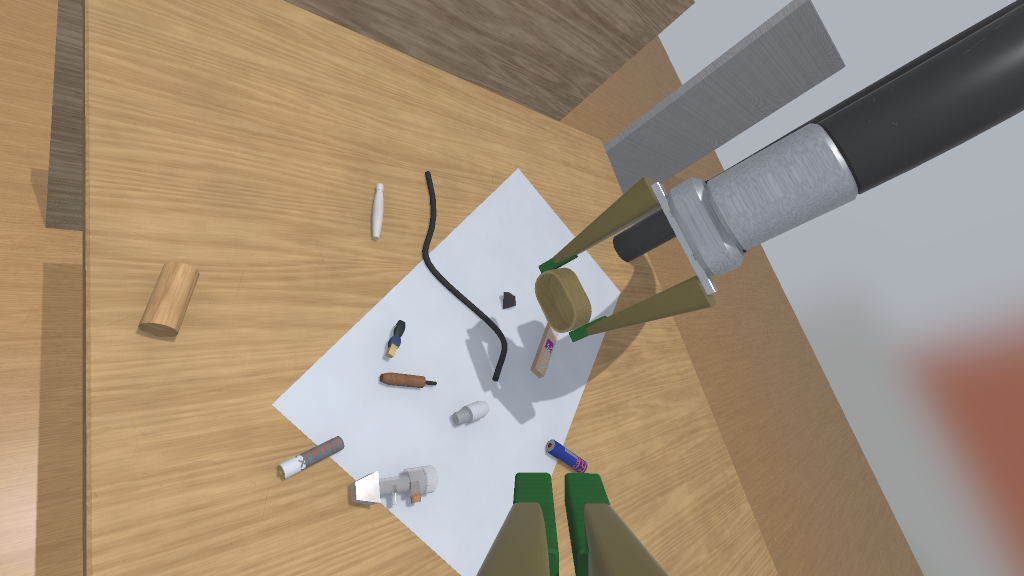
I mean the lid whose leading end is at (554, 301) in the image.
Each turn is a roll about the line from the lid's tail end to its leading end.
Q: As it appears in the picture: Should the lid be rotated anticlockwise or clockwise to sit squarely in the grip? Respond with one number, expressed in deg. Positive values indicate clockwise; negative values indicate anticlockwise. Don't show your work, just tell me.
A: 4
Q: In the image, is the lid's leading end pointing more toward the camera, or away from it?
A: toward
